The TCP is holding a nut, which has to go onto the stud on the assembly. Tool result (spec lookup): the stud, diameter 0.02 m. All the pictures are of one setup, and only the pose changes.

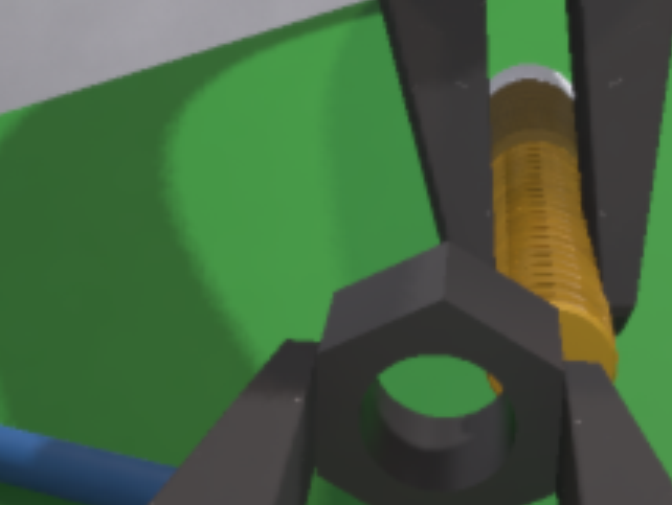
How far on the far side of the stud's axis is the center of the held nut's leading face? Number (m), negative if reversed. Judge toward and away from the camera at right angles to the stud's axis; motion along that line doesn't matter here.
-0.0013
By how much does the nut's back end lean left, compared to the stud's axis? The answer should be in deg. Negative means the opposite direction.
0
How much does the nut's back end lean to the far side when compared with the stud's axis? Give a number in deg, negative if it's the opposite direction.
0
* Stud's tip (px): (550, 364)
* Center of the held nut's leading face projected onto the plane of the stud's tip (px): (442, 354)

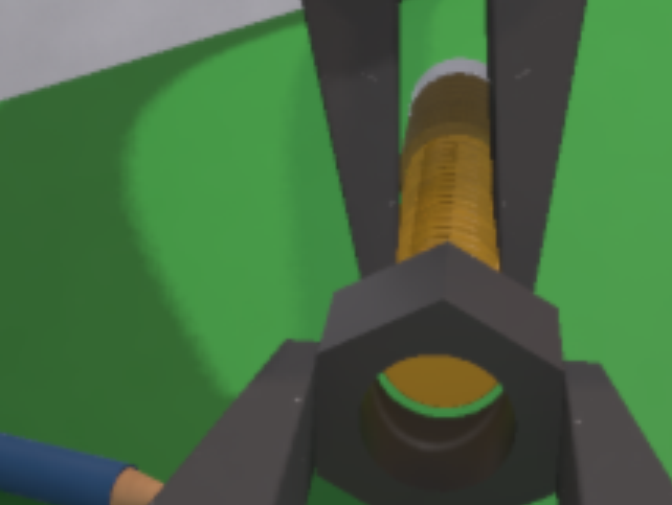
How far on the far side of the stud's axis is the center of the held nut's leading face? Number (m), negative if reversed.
0.0000
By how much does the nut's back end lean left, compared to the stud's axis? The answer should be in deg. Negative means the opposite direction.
0
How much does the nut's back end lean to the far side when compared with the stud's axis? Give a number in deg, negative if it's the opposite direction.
0
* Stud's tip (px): (442, 353)
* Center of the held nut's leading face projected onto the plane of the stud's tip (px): (442, 353)

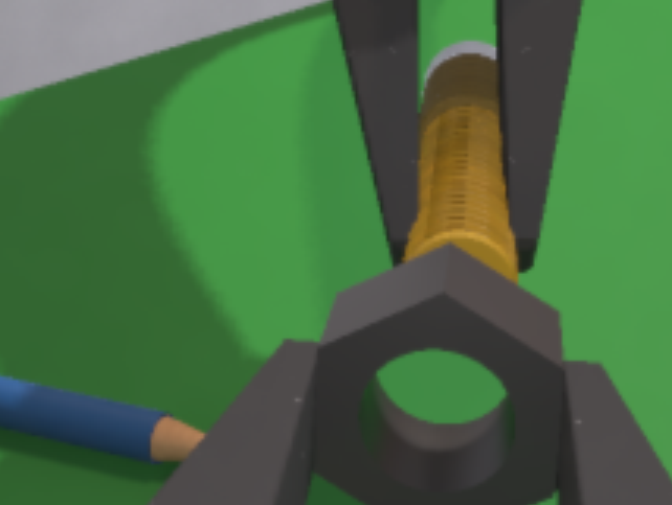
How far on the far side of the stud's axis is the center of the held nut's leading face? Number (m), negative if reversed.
-0.0018
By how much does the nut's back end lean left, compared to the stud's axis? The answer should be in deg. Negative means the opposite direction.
1
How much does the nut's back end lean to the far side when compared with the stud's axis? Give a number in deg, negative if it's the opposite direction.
-3
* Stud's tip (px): (459, 286)
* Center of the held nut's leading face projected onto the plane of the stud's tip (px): (450, 275)

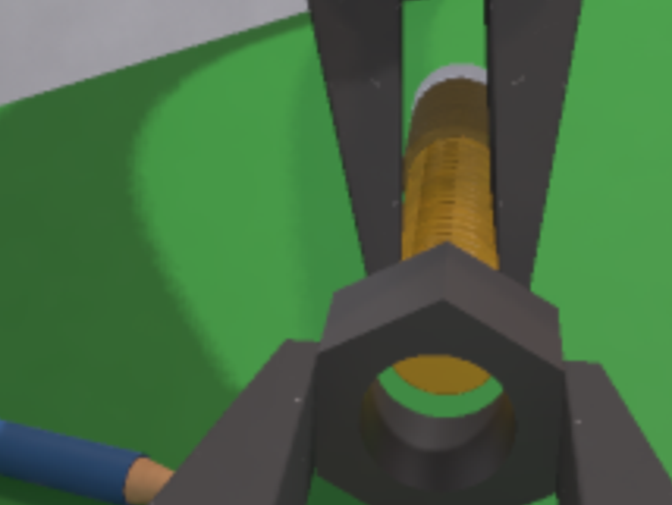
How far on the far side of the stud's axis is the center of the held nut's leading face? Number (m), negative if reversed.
-0.0044
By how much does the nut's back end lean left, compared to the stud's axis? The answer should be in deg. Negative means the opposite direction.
0
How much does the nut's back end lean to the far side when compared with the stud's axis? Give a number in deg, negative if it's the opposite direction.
0
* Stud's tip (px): (444, 343)
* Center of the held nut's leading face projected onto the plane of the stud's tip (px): (445, 318)

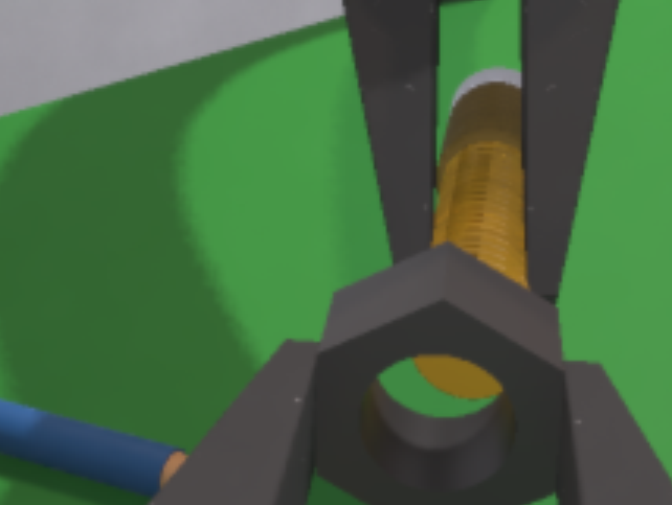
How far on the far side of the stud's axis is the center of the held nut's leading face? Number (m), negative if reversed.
-0.0049
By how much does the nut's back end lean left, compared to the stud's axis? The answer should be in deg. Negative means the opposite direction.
-3
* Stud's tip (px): (469, 347)
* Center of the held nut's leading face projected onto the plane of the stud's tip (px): (449, 315)

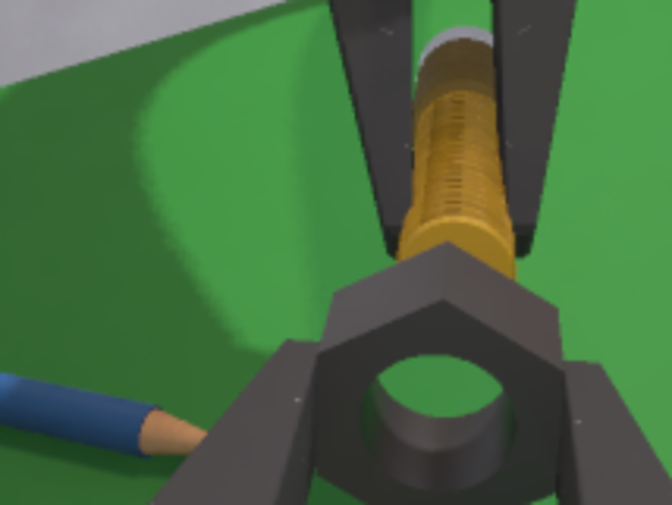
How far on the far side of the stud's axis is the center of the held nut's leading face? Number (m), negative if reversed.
0.0021
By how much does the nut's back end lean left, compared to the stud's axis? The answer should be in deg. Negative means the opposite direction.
0
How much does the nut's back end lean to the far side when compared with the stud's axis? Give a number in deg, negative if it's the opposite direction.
0
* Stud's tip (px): (456, 272)
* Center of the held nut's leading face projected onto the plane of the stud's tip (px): (446, 283)
